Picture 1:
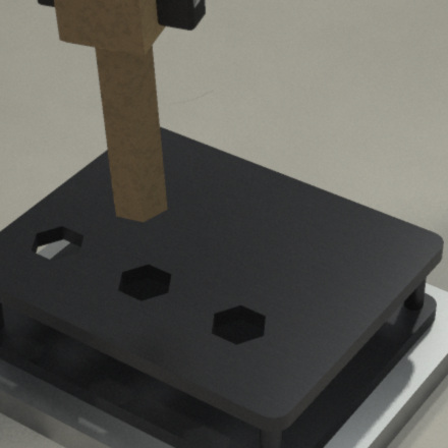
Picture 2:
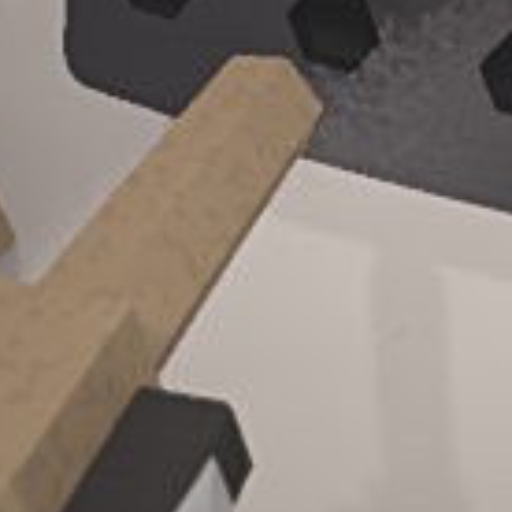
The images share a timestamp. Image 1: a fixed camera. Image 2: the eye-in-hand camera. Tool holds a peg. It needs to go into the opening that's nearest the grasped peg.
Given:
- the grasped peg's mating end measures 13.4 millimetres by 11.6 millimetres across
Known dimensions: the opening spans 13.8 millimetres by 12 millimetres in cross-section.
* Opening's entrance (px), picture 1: (144, 282)
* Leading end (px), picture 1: (140, 203)
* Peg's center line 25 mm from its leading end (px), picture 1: (130, 113)
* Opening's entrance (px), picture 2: (333, 27)
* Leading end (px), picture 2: (269, 102)
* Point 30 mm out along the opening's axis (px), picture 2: (247, 128)
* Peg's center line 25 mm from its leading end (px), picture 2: (177, 224)
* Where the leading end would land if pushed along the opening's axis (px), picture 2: (333, 27)
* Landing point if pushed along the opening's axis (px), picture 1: (144, 282)

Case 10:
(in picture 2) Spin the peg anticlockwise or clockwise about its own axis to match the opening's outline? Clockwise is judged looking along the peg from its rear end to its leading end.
Clockwise

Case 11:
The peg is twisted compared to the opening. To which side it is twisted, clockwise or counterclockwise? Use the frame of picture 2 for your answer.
Counterclockwise

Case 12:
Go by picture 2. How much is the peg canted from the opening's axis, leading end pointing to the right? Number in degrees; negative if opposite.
1

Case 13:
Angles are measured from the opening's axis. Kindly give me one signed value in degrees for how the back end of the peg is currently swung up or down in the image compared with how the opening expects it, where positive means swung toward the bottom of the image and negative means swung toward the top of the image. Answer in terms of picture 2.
+3°

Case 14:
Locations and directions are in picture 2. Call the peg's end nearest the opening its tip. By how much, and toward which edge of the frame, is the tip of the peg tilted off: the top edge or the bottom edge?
3° toward the top edge
